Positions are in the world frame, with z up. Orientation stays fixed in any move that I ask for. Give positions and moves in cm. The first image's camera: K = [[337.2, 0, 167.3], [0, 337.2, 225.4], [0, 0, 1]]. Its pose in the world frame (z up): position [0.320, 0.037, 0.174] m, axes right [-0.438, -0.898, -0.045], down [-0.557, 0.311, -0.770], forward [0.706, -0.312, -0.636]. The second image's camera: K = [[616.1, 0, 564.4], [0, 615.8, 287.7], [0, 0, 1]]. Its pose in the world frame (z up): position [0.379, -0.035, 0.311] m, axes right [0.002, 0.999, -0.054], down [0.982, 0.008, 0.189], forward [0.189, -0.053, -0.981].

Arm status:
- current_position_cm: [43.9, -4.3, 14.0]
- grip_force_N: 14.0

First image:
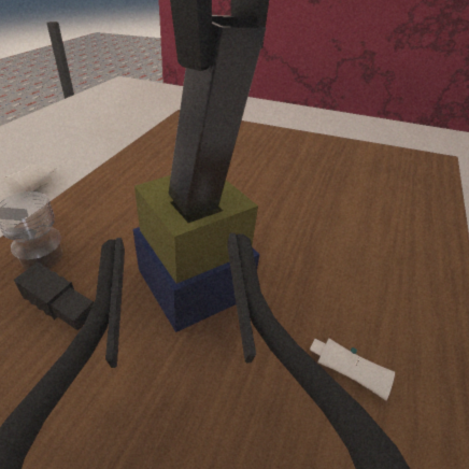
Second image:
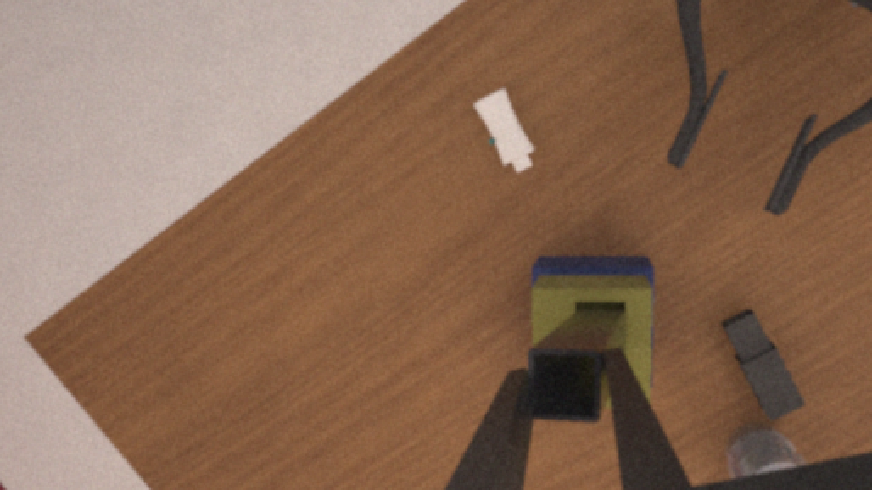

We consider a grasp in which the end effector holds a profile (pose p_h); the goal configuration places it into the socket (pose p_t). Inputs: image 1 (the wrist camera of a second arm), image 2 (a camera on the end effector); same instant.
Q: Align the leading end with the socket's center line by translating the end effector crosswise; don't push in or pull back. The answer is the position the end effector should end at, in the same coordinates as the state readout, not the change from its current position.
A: [43.6, -4.3, 14.0]
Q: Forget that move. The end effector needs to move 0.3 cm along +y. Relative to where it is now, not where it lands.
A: [0.0, 0.3, 0.0]
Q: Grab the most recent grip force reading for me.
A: 14.0 N
